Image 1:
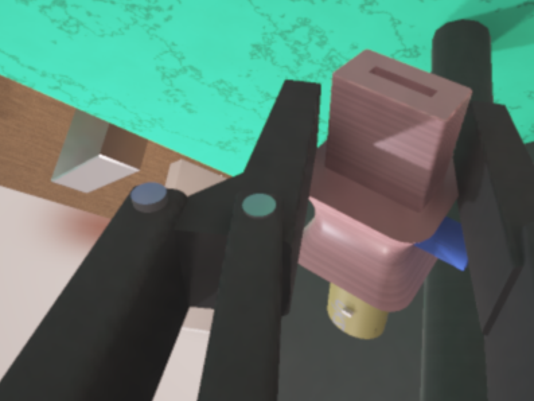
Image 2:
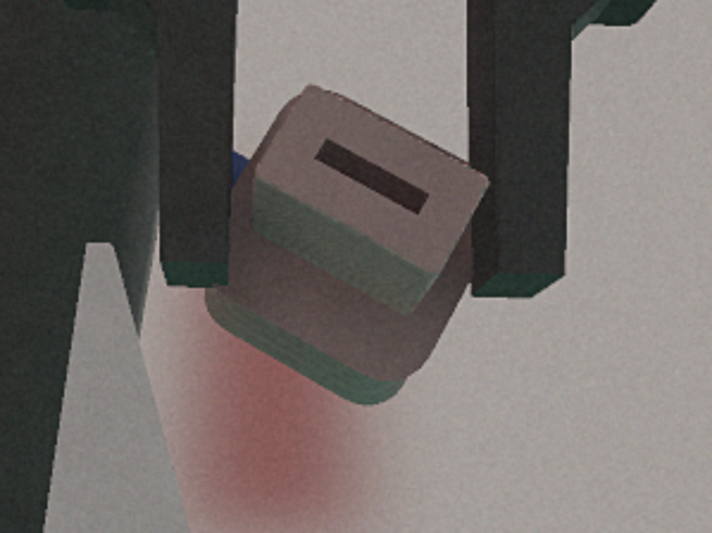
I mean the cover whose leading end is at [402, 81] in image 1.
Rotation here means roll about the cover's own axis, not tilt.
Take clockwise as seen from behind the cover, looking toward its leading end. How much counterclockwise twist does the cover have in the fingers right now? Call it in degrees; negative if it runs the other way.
28
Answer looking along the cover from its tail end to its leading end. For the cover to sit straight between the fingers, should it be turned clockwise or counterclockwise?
Clockwise
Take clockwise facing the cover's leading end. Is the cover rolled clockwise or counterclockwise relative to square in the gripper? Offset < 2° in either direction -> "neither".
Clockwise
